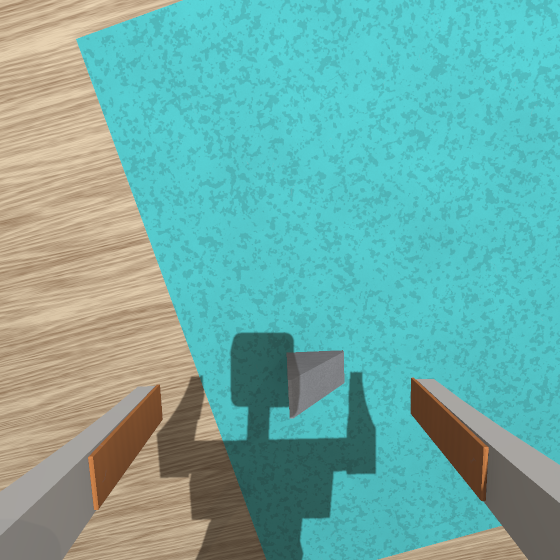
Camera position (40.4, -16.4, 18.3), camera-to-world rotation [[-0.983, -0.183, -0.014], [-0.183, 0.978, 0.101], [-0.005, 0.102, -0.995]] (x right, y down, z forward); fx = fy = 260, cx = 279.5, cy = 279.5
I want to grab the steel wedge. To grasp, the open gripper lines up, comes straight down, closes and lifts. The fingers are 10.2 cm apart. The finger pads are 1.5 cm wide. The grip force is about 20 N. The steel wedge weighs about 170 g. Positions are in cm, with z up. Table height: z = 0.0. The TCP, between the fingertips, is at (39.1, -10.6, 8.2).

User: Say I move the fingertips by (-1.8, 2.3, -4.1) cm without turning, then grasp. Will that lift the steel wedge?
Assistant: No.

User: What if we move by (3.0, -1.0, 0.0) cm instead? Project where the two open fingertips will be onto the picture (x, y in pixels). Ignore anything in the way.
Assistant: (92, 365) and (344, 358)

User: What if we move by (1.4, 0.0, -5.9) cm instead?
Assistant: (182, 344) and (343, 340)

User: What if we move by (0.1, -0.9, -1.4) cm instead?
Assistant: (176, 366) and (397, 360)

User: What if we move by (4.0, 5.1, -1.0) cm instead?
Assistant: (72, 476) and (291, 471)
